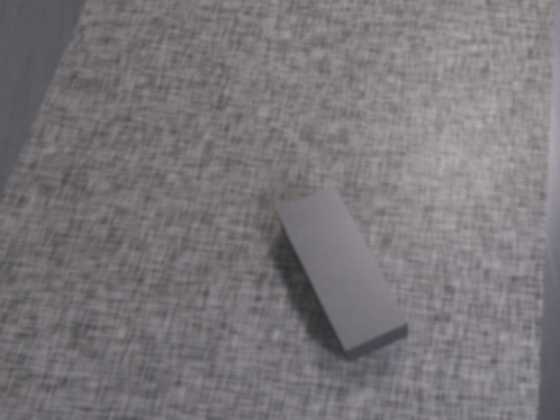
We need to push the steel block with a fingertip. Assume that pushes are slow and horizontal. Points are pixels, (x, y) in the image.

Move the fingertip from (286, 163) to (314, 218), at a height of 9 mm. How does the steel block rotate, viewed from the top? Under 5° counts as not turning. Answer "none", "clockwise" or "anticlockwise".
none

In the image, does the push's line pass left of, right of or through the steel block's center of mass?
Through it

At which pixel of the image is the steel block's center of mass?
(341, 272)

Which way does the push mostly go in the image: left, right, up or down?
down
